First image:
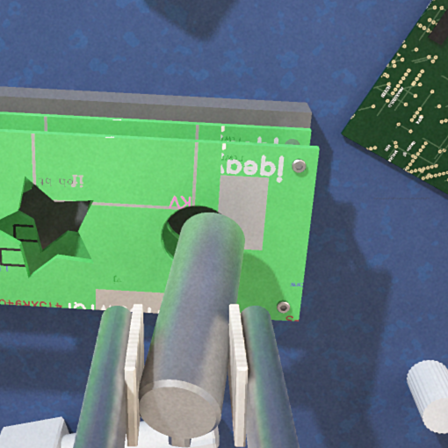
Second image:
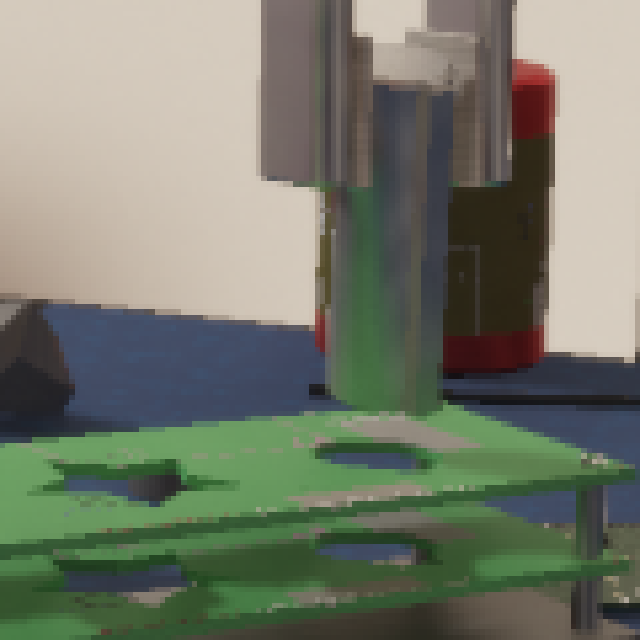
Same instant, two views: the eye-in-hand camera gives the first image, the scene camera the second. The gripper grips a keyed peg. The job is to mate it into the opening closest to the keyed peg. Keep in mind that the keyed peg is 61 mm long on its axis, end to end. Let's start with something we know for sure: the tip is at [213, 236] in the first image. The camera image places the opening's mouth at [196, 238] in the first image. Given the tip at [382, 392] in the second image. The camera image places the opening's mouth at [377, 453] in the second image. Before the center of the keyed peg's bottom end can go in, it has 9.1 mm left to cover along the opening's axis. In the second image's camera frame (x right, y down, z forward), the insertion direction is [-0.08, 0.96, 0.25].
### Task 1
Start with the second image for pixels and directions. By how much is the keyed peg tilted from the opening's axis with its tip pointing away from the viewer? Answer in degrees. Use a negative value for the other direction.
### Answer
13
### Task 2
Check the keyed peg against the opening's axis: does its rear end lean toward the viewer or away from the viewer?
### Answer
Toward
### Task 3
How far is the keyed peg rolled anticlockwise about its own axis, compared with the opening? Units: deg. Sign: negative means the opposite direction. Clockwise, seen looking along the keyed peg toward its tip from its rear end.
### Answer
3
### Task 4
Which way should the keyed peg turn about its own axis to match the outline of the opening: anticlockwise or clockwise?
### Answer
Clockwise
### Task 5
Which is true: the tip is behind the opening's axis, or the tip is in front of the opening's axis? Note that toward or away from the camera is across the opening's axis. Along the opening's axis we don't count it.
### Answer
Behind
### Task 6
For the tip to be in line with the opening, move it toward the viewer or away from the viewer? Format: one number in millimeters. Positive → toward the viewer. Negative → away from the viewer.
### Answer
7
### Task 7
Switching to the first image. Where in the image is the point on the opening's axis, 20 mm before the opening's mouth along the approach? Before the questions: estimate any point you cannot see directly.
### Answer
[195, 272]
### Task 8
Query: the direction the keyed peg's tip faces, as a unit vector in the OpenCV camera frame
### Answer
[0.16, -0.50, 0.85]
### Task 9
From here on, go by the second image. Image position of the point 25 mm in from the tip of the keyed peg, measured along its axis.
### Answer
[388, 259]
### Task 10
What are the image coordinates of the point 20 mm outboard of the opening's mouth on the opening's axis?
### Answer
[381, 338]
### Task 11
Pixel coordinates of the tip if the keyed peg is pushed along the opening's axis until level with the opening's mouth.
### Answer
[381, 444]
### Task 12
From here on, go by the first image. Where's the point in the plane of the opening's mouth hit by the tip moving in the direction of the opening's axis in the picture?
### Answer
[212, 222]
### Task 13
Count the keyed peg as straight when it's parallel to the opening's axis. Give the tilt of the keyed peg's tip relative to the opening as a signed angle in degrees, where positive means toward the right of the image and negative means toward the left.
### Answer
+8°
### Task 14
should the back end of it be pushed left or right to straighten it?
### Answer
right
